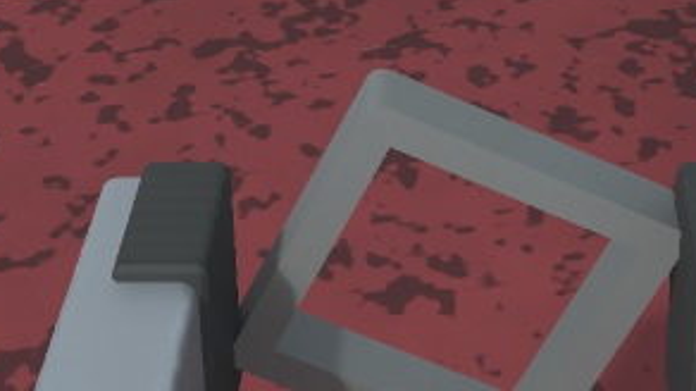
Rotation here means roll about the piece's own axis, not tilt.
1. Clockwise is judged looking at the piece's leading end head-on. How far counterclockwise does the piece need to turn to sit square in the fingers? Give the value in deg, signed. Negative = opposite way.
-26
